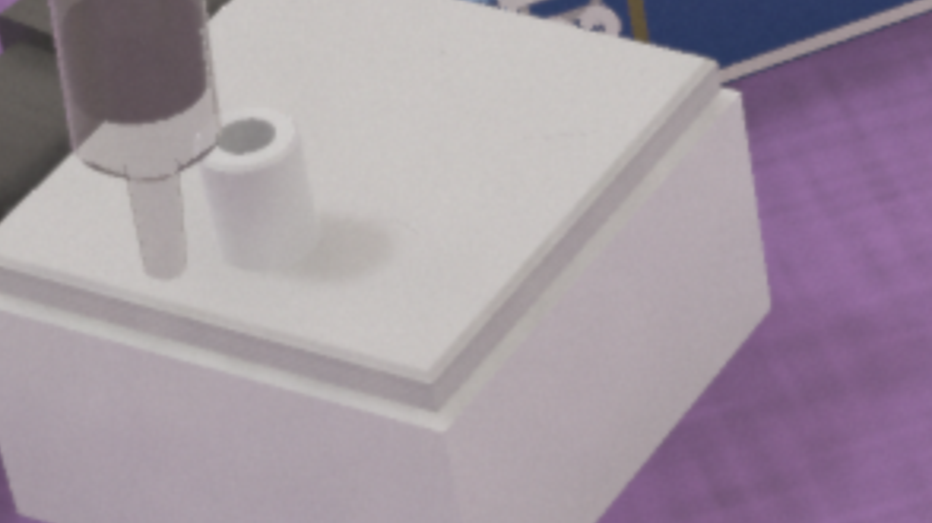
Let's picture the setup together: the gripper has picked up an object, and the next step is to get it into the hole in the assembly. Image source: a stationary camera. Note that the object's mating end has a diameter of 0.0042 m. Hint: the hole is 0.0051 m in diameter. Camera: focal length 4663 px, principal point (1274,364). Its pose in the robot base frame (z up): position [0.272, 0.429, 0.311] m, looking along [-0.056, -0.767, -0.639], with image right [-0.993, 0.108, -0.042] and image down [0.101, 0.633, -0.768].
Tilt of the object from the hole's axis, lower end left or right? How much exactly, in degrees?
5° left
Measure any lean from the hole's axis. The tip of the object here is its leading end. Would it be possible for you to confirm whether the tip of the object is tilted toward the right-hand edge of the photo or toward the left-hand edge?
It is tilted toward the left-hand edge.
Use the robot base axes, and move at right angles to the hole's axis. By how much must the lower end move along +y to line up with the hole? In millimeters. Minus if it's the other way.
-20
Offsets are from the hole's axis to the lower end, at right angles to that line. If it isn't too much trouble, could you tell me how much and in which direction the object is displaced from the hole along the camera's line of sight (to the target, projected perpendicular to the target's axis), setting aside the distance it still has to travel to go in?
18 mm toward the camera
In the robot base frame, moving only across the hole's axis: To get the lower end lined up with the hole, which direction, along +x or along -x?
-x
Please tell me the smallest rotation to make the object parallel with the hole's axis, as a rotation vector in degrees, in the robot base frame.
[-1, 4, 0]
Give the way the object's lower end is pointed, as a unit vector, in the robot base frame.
[0.08, 0.02, -1.00]
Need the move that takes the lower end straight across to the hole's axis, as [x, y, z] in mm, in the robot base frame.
[-4.6, -19.7, 0.0]
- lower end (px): (166,267)
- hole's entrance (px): (245,136)
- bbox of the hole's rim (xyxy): [214, 117, 276, 154]
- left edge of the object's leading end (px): (144,270)
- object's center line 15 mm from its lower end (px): (143,111)
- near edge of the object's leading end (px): (168,279)
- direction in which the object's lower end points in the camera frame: [-0.03, 0.79, 0.62]
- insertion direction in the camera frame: [0.04, 0.77, 0.64]
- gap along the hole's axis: 2 mm
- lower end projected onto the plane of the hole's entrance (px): (171,290)
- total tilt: 5°
